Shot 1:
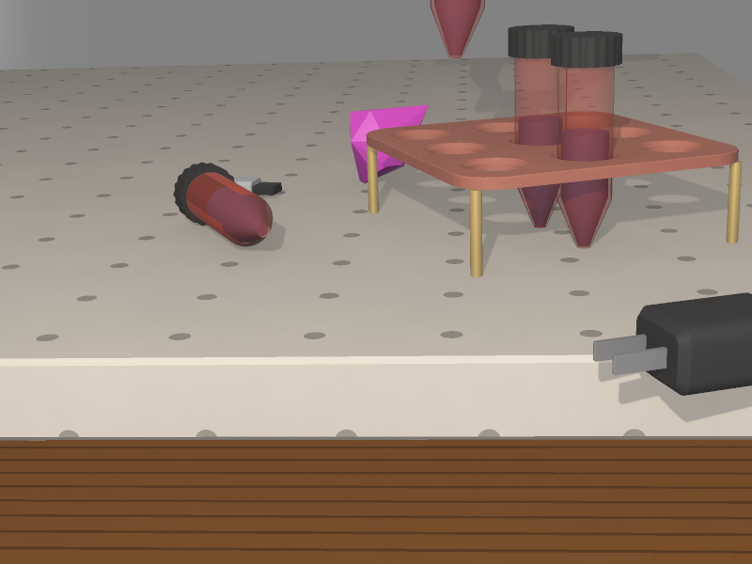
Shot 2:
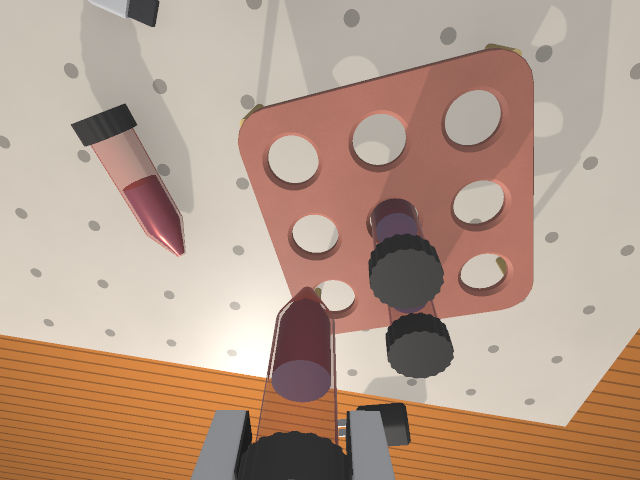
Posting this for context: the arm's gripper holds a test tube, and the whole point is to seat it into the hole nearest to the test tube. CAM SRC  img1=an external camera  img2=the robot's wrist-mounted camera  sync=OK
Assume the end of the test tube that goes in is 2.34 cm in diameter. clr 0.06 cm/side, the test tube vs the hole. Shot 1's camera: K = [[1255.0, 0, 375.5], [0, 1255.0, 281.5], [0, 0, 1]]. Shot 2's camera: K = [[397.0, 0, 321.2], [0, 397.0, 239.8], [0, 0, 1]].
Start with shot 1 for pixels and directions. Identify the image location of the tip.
(455, 57)
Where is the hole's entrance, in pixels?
(455, 148)
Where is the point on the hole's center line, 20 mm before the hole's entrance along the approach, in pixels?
(454, 103)
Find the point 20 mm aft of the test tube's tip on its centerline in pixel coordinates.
(457, 10)
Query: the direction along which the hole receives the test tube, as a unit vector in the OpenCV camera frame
[0.03, 0.96, 0.28]
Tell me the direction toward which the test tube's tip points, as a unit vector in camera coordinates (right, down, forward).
[-0.02, 0.97, 0.26]
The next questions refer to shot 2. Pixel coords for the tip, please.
(307, 291)
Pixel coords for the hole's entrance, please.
(314, 237)
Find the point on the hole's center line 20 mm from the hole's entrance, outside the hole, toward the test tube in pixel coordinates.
(311, 257)
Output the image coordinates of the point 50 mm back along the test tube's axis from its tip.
(301, 381)
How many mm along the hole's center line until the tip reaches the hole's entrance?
40.5 mm
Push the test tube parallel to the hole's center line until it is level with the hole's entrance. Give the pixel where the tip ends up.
(314, 245)
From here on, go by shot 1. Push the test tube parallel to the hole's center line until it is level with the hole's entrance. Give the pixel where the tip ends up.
(456, 150)
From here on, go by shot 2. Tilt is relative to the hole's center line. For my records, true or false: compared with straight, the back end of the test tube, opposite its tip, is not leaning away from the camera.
True
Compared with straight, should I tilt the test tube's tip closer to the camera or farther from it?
Closer to the camera.
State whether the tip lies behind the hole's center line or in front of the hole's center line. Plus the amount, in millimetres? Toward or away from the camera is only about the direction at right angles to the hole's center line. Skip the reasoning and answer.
Behind, 4.8 mm
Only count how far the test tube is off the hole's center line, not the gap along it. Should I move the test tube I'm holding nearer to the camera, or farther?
I should move it nearer.
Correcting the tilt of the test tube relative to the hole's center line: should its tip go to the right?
Yes
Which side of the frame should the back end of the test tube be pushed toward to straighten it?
Left
